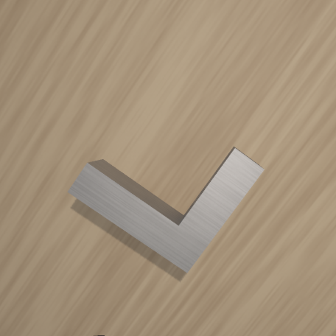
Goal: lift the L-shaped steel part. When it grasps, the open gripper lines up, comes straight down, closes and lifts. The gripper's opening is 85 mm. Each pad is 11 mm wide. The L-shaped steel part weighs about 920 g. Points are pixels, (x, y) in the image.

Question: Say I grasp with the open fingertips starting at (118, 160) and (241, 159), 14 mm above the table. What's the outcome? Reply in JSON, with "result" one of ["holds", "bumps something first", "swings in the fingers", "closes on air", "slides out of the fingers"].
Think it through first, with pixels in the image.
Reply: Way in: a finger hits the L-shaped steel part at (247, 169).
Answer: {"result": "bumps something first"}
